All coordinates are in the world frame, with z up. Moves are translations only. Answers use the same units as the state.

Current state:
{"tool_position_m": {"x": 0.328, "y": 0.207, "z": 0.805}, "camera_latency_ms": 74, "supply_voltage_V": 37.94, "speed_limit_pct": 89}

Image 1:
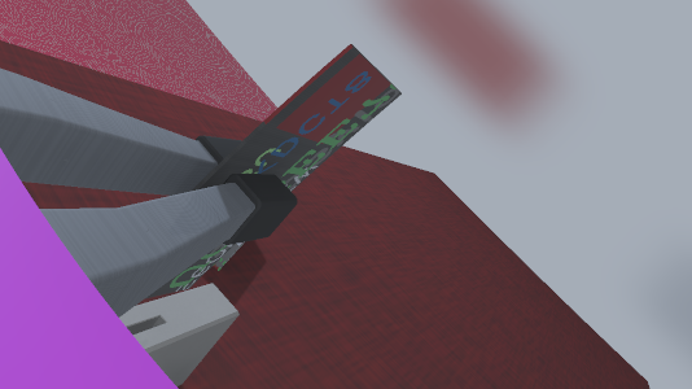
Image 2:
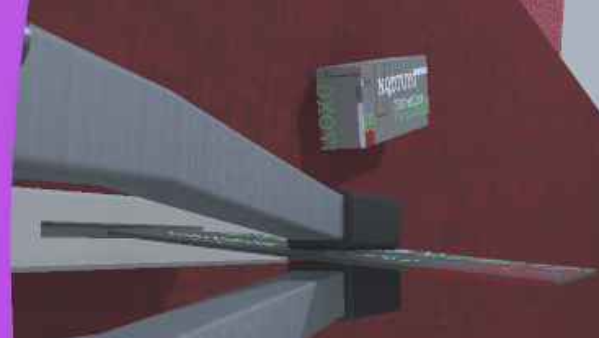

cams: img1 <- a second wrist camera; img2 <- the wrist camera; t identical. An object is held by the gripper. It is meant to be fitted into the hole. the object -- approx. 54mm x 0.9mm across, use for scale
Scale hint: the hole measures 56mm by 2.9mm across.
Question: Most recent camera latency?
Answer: 74 ms
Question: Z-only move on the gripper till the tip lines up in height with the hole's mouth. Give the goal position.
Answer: {"x": 0.328, "y": 0.207, "z": 0.789}
